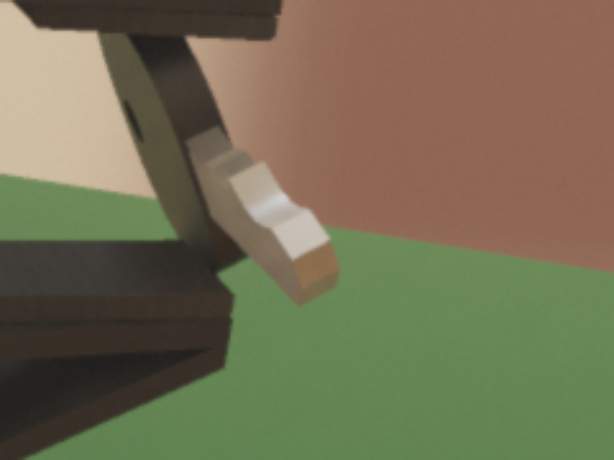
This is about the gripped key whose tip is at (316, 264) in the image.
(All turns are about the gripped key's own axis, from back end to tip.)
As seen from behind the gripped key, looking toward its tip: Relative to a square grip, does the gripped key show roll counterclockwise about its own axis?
no
